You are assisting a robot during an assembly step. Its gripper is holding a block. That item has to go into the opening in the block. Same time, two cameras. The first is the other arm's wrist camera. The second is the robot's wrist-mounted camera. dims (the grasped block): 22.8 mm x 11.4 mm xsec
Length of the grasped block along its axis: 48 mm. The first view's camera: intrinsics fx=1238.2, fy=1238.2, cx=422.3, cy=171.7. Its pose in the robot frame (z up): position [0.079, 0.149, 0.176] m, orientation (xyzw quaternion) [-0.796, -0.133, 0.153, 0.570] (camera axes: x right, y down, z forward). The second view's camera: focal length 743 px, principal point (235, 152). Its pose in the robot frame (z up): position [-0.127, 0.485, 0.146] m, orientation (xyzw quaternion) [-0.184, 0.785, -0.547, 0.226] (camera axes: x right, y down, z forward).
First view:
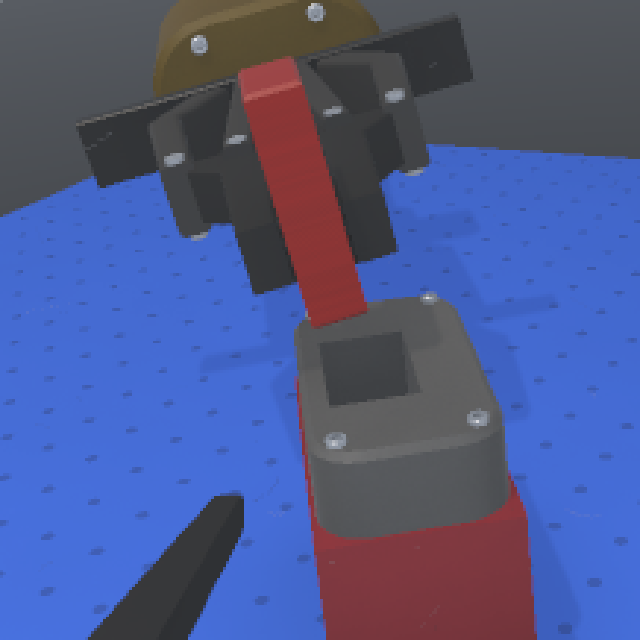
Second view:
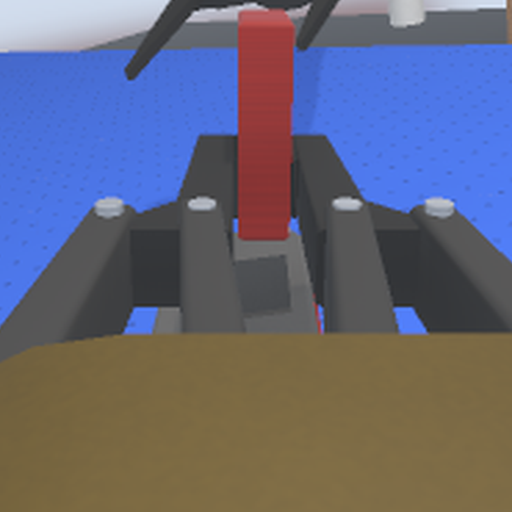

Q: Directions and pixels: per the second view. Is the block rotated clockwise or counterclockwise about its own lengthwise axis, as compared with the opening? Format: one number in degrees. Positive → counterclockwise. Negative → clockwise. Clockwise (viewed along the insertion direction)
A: 1.4

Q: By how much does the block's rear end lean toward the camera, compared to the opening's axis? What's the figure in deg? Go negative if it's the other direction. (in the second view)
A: -0.3

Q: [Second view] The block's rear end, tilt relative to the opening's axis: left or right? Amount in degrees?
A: right, 8.8°

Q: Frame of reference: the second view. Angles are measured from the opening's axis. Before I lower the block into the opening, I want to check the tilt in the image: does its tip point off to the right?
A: No
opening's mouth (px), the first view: (367, 366)
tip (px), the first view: (335, 299)
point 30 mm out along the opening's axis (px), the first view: (351, 231)
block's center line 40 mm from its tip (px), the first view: (280, 116)
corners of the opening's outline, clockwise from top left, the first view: (318, 343), (401, 330), (421, 392), (329, 407)
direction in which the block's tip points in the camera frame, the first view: [0.24, 0.91, 0.33]
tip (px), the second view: (262, 222)
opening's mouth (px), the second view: (251, 286)
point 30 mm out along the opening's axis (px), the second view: (232, 170)
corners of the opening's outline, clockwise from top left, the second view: (216, 263), (286, 254), (291, 312), (210, 322)
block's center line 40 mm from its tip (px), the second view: (264, 53)
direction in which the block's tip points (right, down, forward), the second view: [0.00, 0.96, 0.29]
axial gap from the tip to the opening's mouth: 16.1 mm
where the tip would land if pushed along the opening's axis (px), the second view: (271, 282)
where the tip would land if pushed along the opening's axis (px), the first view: (344, 371)
